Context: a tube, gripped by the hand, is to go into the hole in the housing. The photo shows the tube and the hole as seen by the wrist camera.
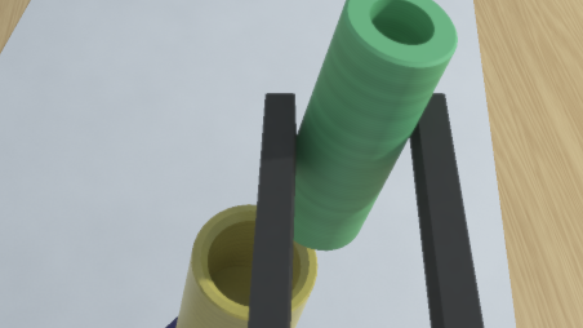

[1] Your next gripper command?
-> Shift the tube 9 mm left and 9 mm towards the camera. Then guide it straight in.

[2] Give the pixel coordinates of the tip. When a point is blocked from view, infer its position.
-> (318, 209)

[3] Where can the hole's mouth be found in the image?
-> (255, 258)

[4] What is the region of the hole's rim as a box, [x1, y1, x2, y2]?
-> [208, 217, 302, 303]

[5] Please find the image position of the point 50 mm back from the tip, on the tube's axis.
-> (394, 37)

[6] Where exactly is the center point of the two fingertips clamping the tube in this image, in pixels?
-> (353, 113)

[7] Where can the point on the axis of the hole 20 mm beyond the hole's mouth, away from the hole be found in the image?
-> (273, 203)

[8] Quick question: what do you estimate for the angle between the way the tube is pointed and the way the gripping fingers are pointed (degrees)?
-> 90°

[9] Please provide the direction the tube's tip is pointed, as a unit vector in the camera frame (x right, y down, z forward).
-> [-0.25, 0.71, 0.66]

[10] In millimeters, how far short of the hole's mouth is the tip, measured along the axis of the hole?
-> 10 mm

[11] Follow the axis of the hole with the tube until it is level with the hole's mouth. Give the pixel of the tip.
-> (308, 235)

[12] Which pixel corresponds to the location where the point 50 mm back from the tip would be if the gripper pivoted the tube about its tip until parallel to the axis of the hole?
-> (387, 35)
